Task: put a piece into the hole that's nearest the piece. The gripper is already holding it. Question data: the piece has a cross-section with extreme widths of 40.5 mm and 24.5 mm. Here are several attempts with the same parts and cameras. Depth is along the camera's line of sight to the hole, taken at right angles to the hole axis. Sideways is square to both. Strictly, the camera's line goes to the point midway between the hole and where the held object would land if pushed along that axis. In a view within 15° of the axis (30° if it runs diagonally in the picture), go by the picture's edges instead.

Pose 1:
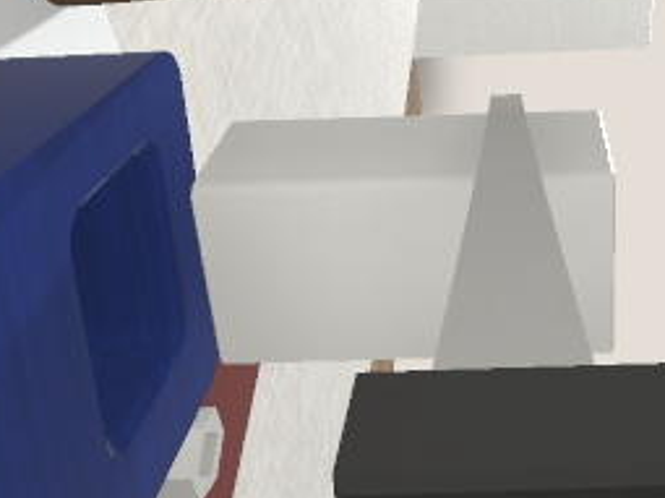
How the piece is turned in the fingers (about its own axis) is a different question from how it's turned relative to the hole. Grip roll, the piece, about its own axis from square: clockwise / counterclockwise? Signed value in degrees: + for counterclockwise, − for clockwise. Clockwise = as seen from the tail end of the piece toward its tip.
5
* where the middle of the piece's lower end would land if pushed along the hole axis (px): (174, 241)

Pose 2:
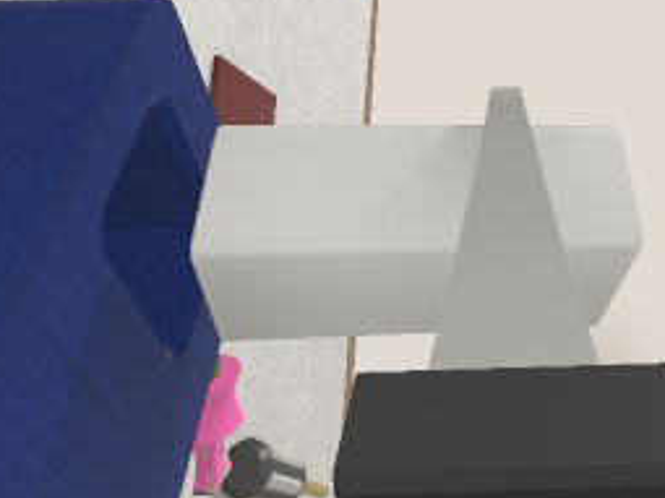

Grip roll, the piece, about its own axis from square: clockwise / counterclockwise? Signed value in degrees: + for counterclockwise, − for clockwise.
32
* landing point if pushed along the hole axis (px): (175, 238)

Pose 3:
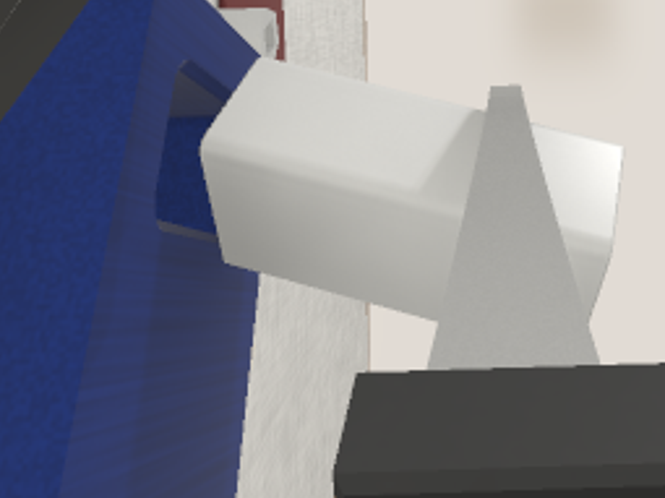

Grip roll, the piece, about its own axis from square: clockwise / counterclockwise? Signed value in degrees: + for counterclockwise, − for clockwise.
23
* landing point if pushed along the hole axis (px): (217, 161)

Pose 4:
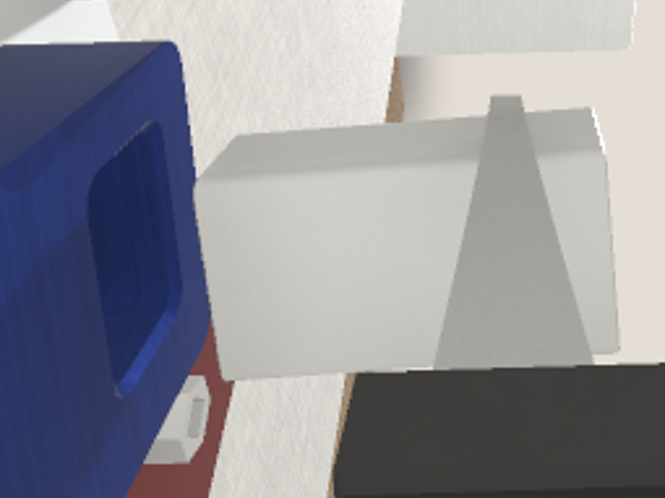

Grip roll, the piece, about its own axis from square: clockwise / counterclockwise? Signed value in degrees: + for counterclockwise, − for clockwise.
-4
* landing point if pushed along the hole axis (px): (140, 254)
